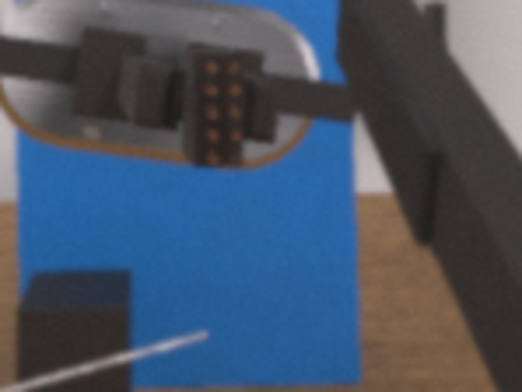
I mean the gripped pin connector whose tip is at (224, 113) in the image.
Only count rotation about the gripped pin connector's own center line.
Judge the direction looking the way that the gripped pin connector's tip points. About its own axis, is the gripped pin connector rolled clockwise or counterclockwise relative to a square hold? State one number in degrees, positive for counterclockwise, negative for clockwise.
-9
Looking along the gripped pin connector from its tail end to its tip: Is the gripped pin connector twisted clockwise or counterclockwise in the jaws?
clockwise
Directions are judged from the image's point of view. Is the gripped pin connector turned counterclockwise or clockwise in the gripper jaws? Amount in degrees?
9 deg counterclockwise
